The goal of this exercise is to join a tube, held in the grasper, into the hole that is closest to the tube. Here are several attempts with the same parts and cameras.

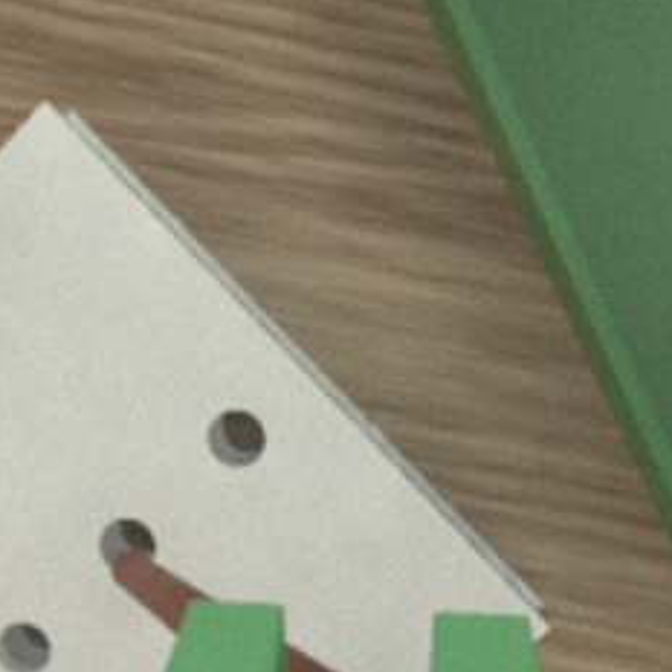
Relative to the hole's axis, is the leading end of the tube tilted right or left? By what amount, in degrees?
left, 17 degrees

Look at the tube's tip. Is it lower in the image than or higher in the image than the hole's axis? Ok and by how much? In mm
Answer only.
lower, 3 mm

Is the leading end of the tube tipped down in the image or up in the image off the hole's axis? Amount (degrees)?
down, 7 degrees

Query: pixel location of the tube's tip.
x=130, y=570

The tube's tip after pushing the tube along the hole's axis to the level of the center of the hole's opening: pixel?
x=132, y=568

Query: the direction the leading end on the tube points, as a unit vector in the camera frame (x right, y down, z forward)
[-0.27, -0.13, 0.95]

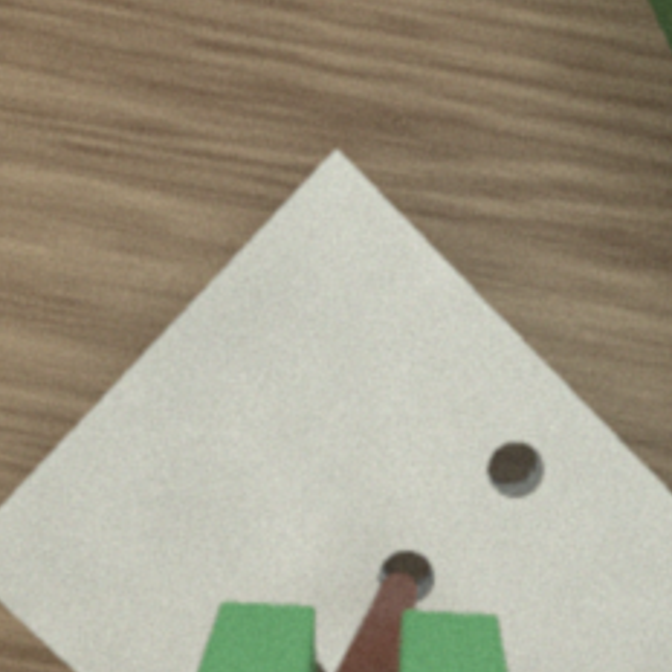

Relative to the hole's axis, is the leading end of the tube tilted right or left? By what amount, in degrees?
0 degrees

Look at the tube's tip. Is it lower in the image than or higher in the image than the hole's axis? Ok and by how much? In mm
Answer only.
lower, 2 mm

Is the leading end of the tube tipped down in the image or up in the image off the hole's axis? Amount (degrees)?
down, 6 degrees

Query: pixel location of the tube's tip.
x=398, y=591

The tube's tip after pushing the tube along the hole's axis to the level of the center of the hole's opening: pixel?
x=398, y=590

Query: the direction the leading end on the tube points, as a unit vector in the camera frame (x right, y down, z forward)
[0.03, -0.11, 0.99]

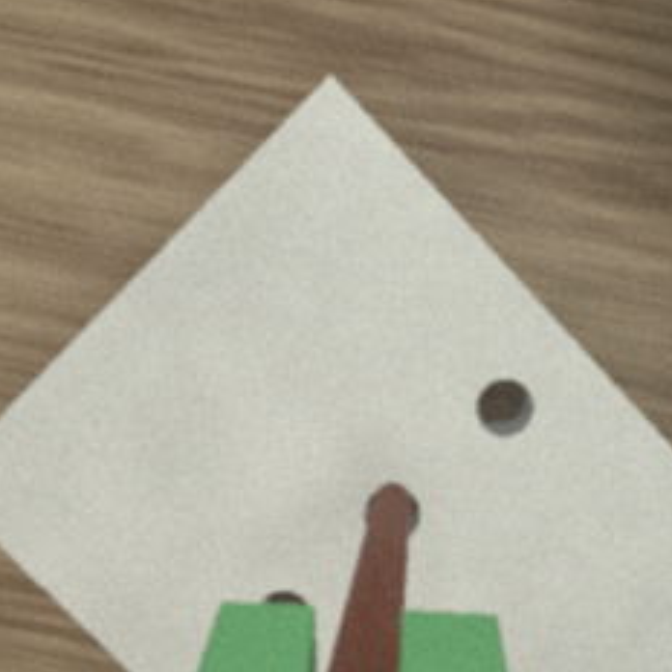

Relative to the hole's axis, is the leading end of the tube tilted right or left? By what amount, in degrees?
0 degrees

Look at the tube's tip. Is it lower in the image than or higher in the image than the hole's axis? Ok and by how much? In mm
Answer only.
higher, 2 mm

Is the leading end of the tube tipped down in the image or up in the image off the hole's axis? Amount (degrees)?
down, 2 degrees

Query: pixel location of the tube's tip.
x=392, y=501

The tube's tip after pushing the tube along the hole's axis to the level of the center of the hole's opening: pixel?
x=392, y=500

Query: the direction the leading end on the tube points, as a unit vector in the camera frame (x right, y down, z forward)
[0.03, -0.22, 0.98]

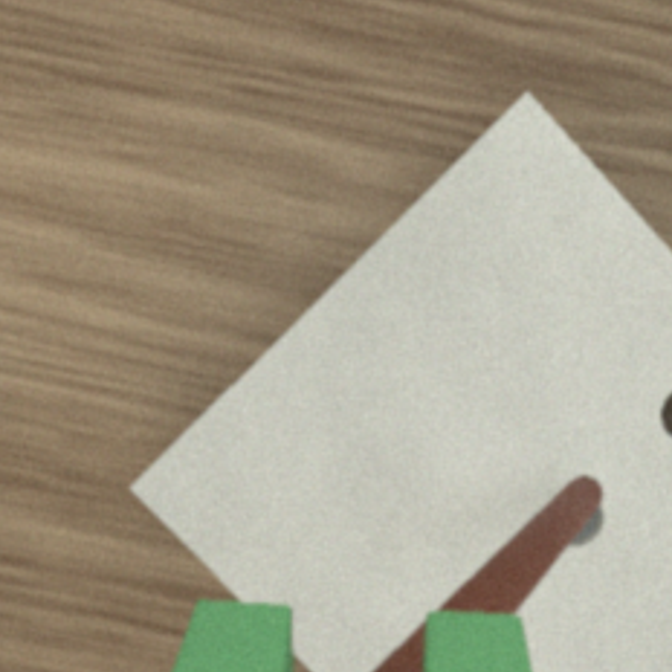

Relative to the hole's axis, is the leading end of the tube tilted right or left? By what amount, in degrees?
right, 12 degrees

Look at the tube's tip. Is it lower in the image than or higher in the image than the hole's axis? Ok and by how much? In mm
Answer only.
higher, 5 mm

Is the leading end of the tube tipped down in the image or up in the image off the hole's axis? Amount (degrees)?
up, 1 degree

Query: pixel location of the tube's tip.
x=583, y=494

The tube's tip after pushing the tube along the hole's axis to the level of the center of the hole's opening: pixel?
x=577, y=487

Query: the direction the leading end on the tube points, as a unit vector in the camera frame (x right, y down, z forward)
[0.24, -0.22, 0.95]

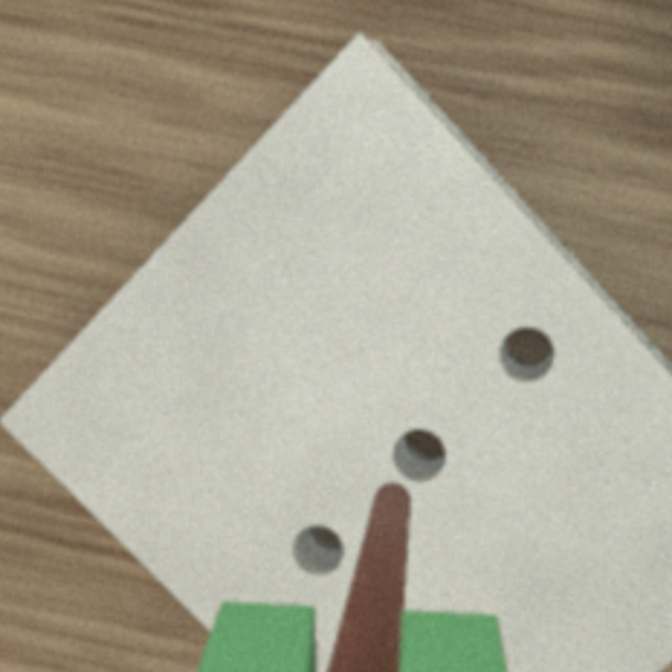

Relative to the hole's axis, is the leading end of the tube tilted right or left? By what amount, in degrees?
left, 6 degrees

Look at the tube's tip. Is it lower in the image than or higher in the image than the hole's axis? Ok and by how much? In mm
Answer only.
lower, 4 mm

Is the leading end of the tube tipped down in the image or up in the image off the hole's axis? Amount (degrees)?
down, 6 degrees

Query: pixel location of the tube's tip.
x=392, y=501

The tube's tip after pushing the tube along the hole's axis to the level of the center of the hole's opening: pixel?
x=404, y=479

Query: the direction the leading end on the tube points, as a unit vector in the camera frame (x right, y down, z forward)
[0.03, -0.22, 0.98]

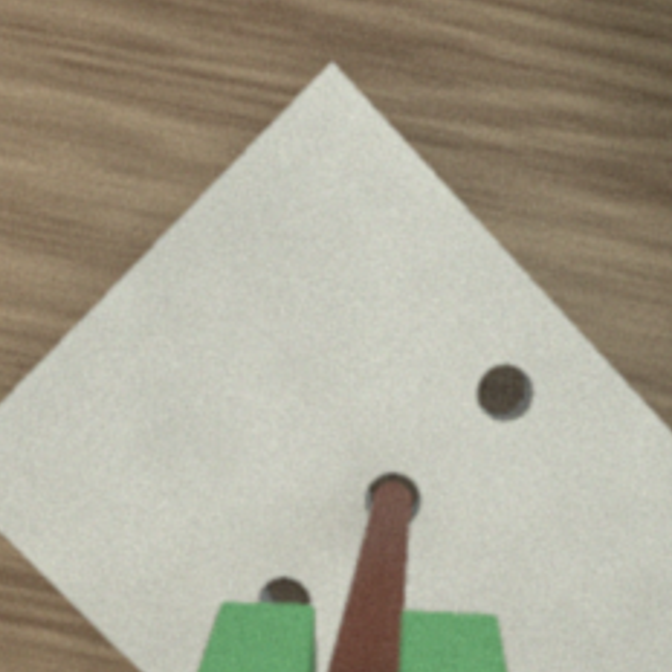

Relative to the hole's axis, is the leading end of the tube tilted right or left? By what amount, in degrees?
0 degrees

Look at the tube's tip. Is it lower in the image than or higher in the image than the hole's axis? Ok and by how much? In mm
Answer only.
0 mm

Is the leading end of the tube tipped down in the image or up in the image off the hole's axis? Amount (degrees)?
0 degrees

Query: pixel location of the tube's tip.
x=392, y=501

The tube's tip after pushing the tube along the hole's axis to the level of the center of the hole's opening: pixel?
x=392, y=500

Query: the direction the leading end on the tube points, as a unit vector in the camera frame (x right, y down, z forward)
[0.03, -0.22, 0.98]

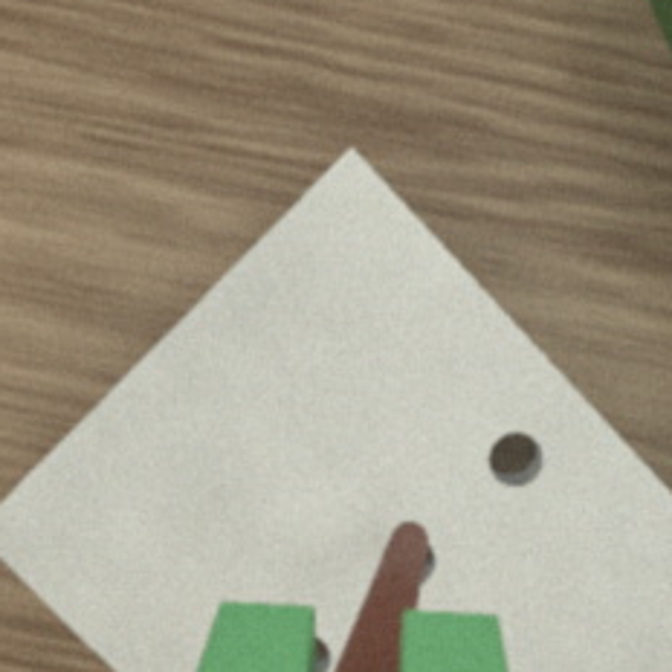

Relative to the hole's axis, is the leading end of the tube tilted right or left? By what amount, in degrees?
right, 1 degree

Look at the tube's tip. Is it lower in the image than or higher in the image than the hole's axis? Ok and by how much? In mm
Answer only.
higher, 5 mm

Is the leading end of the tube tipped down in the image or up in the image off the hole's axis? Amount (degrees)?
down, 3 degrees

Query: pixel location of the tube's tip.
x=409, y=539

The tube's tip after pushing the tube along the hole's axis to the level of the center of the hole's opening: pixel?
x=410, y=530

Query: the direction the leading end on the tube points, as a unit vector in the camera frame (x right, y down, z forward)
[0.05, -0.17, 0.98]

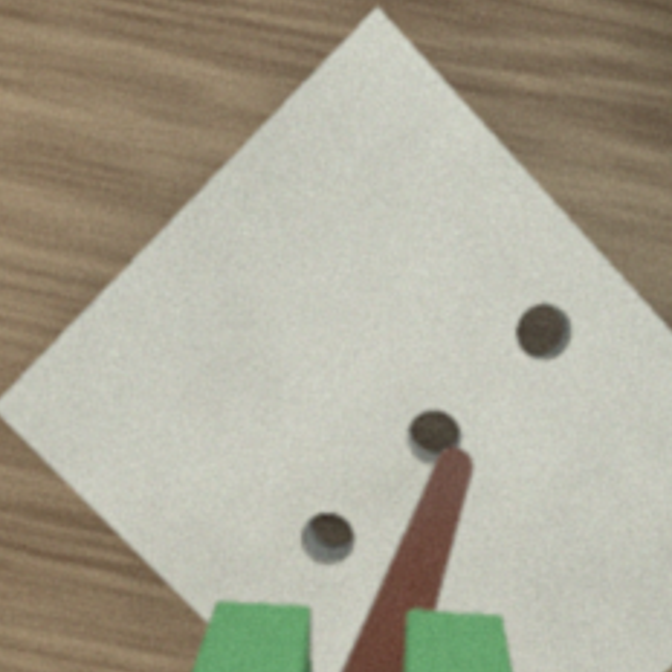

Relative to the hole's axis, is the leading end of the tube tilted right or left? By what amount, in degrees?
right, 3 degrees

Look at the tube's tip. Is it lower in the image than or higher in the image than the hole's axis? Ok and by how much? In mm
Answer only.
lower, 4 mm

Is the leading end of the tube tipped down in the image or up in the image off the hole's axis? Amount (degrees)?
up, 2 degrees

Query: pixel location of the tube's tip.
x=454, y=466

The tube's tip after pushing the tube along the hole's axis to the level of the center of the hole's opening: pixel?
x=454, y=459

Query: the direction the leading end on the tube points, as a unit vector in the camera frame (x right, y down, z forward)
[0.09, -0.26, 0.96]
